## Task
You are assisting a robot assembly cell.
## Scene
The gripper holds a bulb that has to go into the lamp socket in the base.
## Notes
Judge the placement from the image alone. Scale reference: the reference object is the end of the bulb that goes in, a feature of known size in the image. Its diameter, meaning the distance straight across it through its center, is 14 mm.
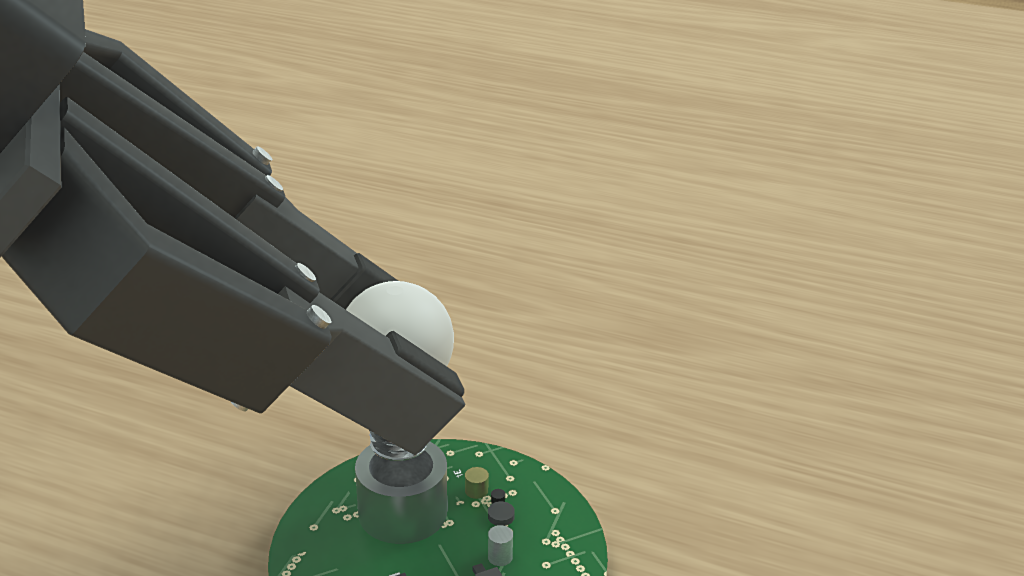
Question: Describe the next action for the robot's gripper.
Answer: It's lined up and straight, so slide it straight in.

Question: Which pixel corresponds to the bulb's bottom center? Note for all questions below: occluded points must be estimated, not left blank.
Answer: x=399, y=443

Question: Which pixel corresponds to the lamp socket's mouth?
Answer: x=401, y=465

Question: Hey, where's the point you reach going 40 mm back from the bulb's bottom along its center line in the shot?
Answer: x=395, y=300

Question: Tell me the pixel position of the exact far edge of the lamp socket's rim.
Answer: x=400, y=444

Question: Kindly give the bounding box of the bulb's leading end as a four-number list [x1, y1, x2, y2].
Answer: [370, 425, 427, 462]

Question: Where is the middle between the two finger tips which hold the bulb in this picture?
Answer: x=412, y=368

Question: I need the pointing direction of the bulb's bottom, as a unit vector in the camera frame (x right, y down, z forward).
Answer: [-0.03, 0.85, 0.53]

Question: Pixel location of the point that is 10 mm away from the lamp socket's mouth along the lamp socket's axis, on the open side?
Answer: x=399, y=432

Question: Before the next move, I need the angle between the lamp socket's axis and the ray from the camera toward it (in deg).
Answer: 49°

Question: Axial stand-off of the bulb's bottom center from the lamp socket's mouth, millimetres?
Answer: 6.5 mm

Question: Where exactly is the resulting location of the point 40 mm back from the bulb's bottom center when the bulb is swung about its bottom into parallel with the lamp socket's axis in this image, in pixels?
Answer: x=393, y=300

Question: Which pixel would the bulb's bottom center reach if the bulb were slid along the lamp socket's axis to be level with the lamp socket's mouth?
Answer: x=399, y=464
